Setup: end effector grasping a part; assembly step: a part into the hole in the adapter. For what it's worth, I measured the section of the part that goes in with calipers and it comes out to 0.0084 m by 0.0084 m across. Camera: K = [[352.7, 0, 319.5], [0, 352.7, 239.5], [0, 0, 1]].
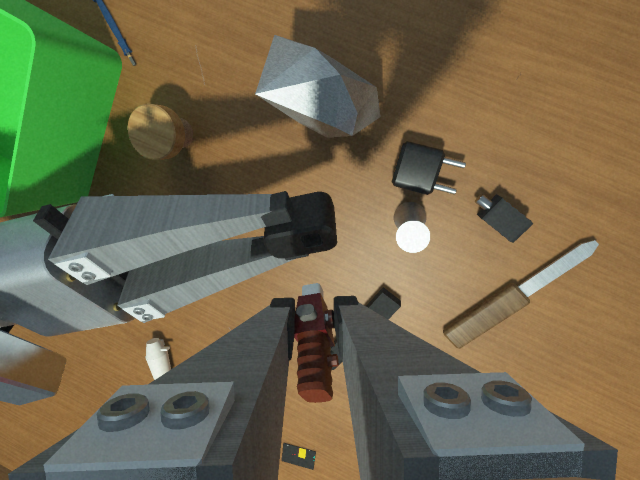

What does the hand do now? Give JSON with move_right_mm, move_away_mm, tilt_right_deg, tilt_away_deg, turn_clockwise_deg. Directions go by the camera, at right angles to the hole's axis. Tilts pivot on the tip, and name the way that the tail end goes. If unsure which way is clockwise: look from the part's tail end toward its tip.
{"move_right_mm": 0.0, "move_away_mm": -0.2, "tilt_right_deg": 0, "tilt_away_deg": 0, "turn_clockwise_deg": 0}
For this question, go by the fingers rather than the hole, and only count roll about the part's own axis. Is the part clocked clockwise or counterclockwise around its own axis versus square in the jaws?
Counterclockwise
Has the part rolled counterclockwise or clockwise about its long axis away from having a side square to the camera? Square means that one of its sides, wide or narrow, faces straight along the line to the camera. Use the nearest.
Counterclockwise
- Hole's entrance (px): [311, 240]
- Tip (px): [312, 288]
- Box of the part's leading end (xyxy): [301, 282, 323, 294]
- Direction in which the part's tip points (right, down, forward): [-0.04, -0.78, 0.62]
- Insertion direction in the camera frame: [-0.03, -0.78, 0.62]
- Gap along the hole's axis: 27.1 mm
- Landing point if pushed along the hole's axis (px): [311, 241]
